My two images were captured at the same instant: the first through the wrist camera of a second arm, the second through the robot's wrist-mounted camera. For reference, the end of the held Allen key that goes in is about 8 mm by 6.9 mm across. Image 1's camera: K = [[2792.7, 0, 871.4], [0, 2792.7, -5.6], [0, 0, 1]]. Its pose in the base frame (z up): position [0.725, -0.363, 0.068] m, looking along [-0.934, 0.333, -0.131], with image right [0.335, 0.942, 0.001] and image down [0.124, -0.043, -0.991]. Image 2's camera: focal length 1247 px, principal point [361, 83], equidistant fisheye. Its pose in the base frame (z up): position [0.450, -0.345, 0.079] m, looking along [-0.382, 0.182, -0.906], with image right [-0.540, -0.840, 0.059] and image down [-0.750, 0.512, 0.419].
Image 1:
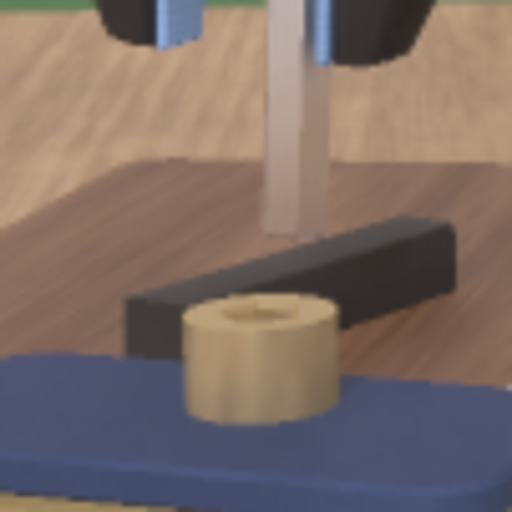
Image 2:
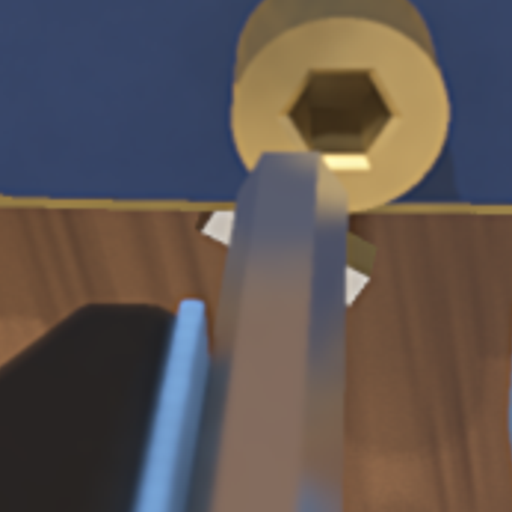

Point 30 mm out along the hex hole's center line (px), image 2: [363, 350]
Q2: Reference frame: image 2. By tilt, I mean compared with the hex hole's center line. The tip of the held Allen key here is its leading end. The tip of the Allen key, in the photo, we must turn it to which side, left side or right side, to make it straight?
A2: left
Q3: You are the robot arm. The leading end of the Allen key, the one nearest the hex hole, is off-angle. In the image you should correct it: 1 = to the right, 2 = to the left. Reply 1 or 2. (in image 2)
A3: 2
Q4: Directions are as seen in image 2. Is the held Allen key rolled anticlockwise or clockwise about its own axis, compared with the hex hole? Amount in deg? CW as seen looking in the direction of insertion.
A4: 3° anticlockwise
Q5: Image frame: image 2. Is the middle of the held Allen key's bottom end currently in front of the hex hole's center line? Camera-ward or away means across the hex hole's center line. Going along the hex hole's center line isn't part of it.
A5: No
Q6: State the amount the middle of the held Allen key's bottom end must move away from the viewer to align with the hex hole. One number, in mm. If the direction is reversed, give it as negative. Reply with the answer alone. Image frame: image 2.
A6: -1.0
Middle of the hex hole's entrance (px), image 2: [340, 119]
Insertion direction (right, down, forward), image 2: [-0.06, -0.42, 0.91]
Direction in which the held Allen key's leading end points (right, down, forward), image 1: [-0.06, 0.99, 0.15]
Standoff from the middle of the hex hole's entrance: 9.1 mm
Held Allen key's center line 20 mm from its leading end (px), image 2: [276, 357]
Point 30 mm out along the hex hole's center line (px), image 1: [252, 50]
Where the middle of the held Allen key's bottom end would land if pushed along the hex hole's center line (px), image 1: [296, 311]
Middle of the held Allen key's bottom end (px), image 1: [293, 232]
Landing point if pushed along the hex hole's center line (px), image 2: [291, 132]
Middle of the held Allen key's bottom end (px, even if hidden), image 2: [292, 190]
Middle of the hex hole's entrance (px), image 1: [260, 312]
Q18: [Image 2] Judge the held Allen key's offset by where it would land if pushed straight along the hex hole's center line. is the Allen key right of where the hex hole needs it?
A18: no
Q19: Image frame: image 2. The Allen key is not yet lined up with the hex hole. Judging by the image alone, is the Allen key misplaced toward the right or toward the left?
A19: Toward the left
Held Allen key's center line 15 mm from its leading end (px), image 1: [297, 102]
